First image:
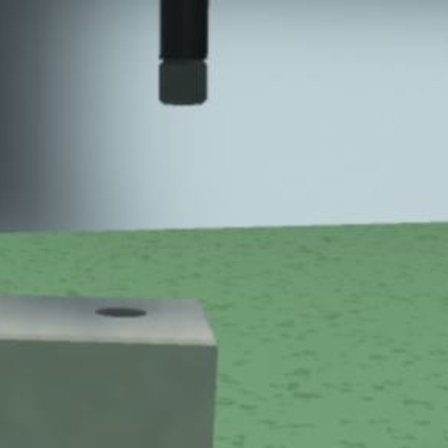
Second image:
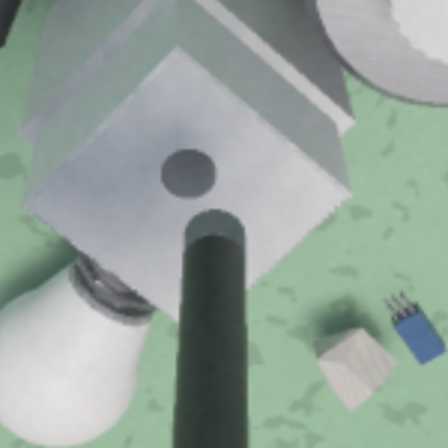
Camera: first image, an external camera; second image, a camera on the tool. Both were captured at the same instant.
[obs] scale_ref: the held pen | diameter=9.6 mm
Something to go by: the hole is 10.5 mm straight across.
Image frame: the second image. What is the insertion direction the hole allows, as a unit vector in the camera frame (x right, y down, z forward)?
[-0.02, -0.50, 0.86]
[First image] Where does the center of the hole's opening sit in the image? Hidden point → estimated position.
[120, 312]
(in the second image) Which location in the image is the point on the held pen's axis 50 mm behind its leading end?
[210, 436]
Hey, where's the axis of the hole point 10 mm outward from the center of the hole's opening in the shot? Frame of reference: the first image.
[122, 263]
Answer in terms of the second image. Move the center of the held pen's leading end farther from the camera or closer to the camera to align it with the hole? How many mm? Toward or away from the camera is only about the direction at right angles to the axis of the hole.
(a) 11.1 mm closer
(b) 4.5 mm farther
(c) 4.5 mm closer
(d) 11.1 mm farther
d
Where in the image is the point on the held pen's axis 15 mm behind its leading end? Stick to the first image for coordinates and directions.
[183, 27]
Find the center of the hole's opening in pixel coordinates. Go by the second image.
[188, 174]
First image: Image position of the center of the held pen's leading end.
[182, 104]
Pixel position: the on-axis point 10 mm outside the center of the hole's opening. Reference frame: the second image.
[189, 200]
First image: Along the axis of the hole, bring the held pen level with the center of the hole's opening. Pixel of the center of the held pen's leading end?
[174, 310]
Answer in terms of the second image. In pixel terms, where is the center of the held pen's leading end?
[214, 232]
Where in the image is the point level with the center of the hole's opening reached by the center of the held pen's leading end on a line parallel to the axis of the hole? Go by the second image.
[210, 119]
